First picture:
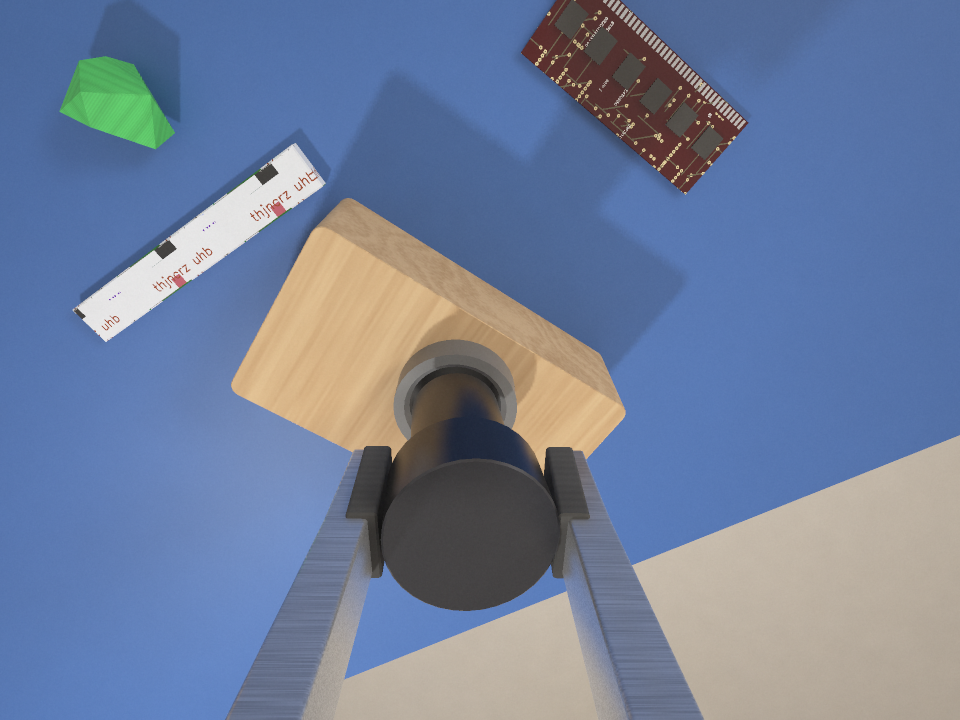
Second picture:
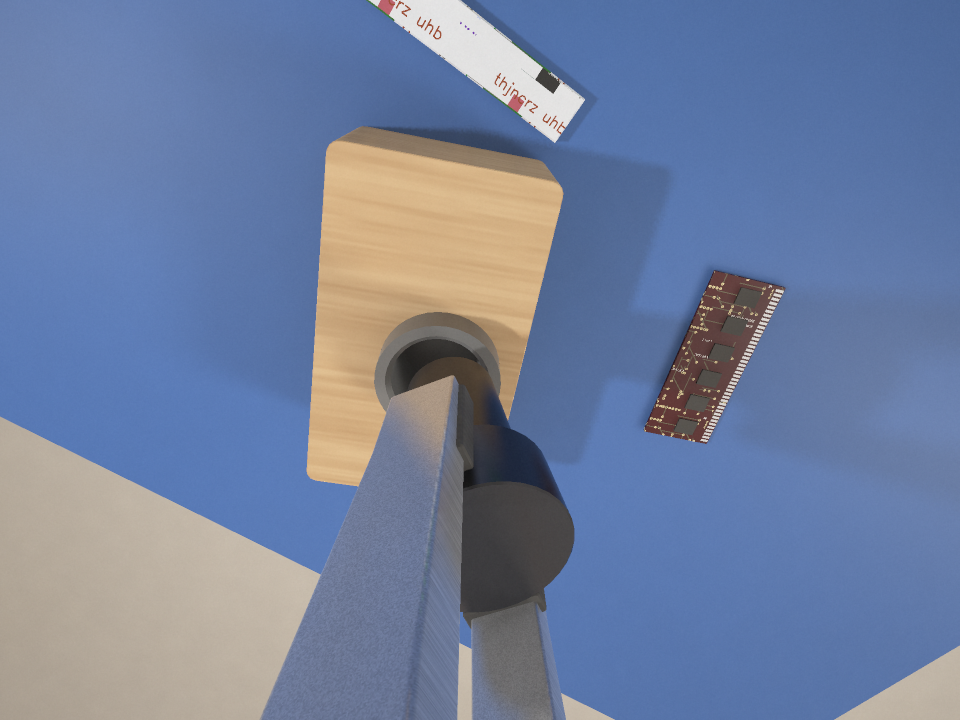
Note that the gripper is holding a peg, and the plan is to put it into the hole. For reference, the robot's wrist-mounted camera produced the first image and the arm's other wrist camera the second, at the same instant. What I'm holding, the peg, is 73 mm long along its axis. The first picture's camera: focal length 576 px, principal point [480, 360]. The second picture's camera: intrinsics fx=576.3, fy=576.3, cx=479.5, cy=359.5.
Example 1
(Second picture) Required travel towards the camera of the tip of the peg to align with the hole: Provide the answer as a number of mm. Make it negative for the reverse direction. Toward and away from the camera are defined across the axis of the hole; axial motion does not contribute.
-2.2
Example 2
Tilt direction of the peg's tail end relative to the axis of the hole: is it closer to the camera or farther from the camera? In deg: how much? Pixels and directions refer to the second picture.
0 degrees
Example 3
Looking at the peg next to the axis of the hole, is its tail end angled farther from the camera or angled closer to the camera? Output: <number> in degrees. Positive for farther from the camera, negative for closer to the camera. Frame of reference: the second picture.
0
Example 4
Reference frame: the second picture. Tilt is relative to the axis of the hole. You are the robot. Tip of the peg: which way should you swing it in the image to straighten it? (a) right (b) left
a
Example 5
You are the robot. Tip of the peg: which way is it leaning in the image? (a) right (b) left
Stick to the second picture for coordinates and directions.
b
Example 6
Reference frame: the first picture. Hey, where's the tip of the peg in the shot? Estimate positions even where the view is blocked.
[455, 411]
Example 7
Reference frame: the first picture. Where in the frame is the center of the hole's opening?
[455, 409]
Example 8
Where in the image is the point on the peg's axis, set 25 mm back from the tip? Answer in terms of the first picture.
[459, 444]
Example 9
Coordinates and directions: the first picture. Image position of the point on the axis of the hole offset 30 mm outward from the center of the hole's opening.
[452, 459]
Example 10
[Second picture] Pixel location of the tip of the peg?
[450, 392]
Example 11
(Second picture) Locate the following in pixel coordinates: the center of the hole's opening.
[437, 383]
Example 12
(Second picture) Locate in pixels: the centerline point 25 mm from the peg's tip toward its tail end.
[460, 434]
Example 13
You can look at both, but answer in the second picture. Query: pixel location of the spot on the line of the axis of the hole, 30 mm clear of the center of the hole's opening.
[432, 430]
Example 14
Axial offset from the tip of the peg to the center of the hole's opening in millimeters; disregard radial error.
9.4 mm
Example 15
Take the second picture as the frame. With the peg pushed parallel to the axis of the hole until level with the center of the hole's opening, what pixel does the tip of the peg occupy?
[451, 379]
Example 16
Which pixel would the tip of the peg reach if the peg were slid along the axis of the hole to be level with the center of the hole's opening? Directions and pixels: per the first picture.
[455, 397]
